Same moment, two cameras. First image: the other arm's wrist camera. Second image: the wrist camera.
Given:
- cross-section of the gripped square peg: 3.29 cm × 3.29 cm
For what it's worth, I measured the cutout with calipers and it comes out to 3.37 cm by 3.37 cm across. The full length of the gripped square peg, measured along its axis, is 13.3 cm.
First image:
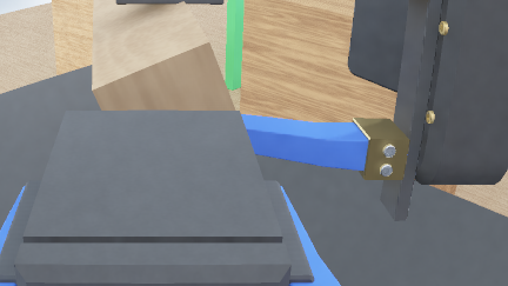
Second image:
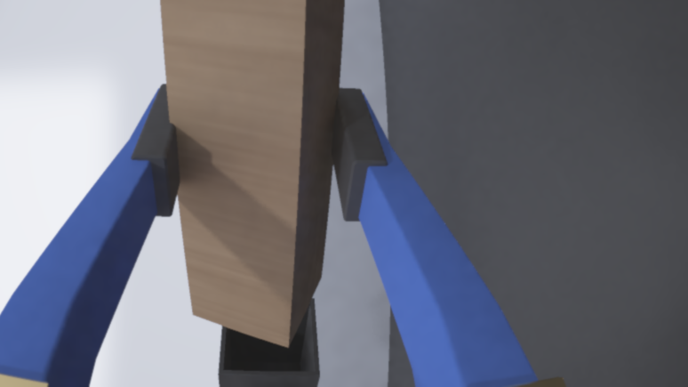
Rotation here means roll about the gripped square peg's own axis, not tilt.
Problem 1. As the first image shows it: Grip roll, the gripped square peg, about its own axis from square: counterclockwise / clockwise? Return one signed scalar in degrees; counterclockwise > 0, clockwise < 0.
22
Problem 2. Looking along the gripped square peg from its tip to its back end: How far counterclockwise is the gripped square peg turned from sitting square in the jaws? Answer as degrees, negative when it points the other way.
22
